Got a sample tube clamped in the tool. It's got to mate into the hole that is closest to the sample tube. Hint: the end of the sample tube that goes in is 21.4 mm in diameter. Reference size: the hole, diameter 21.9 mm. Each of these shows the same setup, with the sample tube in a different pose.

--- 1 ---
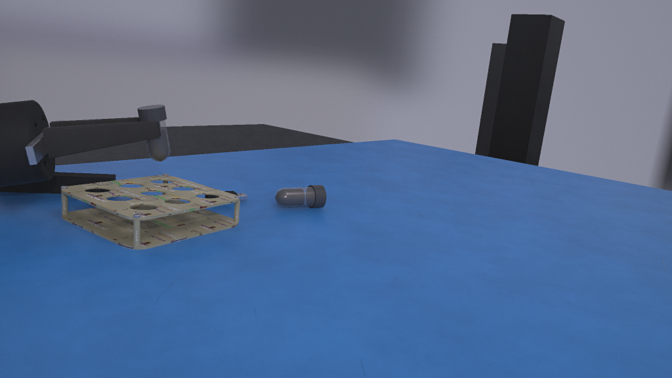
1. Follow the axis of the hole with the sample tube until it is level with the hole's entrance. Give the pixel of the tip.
(160, 179)
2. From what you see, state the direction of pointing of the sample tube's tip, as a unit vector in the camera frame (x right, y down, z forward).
[0.07, 0.95, 0.32]
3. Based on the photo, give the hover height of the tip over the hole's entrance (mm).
19.4 mm

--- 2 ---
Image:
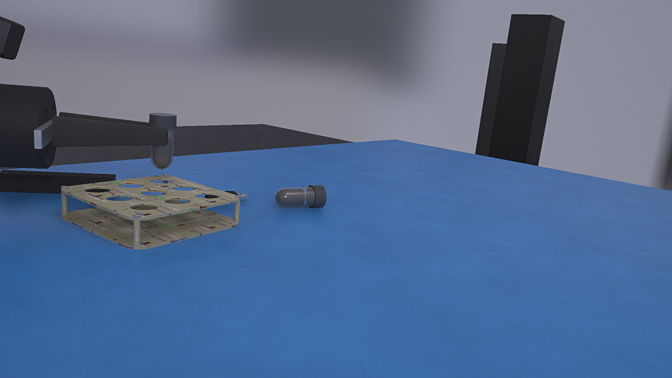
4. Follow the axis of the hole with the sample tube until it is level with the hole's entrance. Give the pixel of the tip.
(161, 180)
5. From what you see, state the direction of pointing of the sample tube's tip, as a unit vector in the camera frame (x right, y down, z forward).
[-0.10, 0.97, 0.22]
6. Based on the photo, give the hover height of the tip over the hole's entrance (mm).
12.0 mm

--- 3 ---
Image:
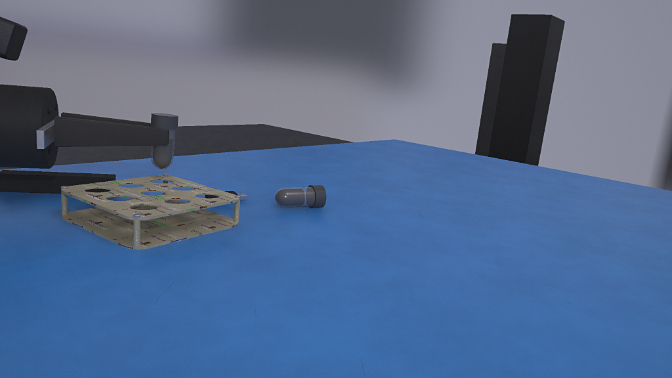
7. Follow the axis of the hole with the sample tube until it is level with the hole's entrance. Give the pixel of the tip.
(161, 179)
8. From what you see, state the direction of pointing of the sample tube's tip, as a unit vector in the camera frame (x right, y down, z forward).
[-0.13, 0.97, 0.20]
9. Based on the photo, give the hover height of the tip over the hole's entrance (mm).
11.4 mm

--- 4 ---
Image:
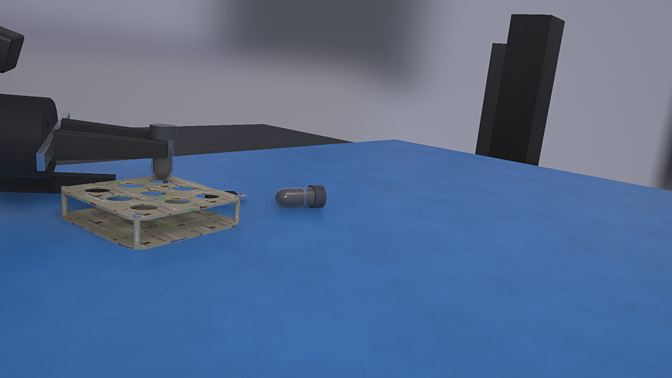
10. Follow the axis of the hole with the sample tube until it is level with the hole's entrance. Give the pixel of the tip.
(161, 180)
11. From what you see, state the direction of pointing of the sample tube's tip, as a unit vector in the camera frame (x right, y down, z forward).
[-0.09, 0.98, 0.20]
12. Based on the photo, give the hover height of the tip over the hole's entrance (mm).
1.1 mm

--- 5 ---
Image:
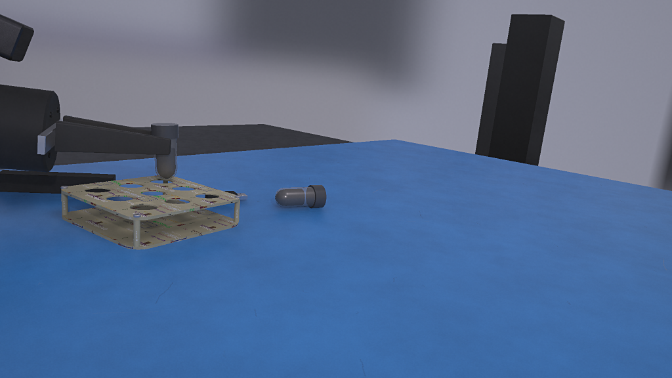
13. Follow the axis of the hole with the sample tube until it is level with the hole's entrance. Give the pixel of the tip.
(166, 181)
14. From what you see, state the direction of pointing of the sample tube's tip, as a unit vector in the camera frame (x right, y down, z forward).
[-0.04, 0.97, 0.23]
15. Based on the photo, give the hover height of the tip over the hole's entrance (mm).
2.9 mm

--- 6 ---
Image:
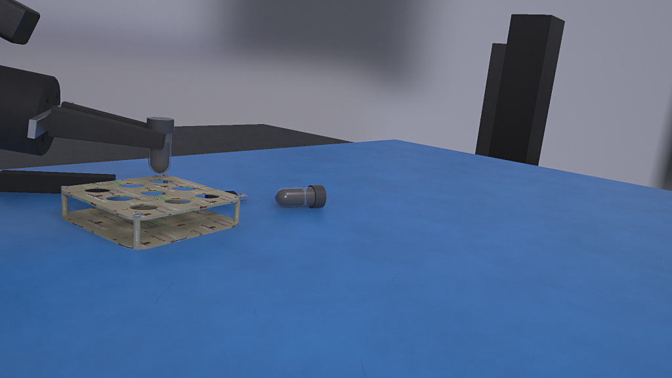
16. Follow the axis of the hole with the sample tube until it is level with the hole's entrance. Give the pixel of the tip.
(159, 180)
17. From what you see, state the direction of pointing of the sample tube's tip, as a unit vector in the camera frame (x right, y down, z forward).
[-0.09, 0.97, 0.22]
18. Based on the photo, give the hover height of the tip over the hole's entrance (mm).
7.9 mm

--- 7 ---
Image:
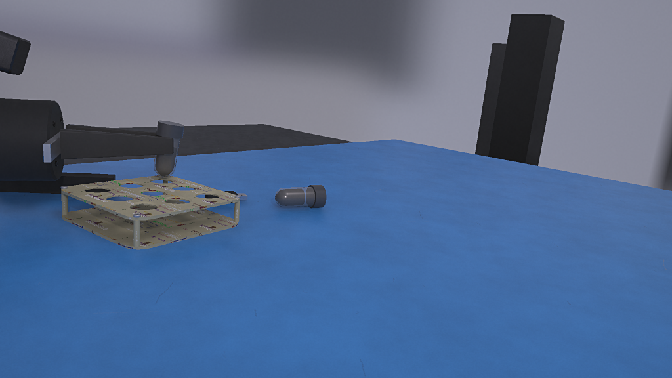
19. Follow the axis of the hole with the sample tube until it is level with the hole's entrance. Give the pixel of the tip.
(162, 179)
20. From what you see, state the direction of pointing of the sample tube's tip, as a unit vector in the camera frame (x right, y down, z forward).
[-0.21, 0.96, 0.18]
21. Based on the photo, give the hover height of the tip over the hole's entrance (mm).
3.6 mm

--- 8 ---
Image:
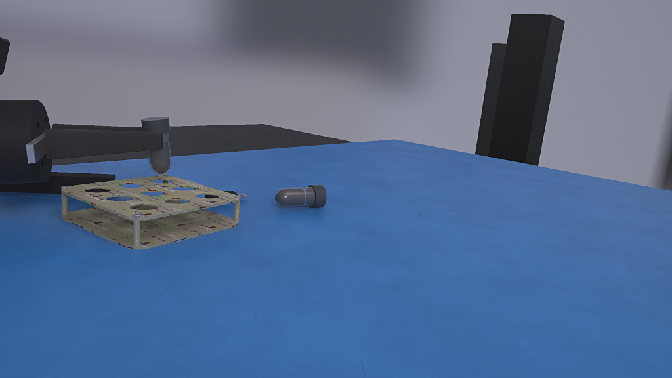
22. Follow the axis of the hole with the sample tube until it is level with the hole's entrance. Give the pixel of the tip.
(161, 181)
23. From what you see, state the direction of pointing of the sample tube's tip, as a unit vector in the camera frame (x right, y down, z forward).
[0.03, 0.96, 0.27]
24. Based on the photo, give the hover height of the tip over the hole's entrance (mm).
8.6 mm
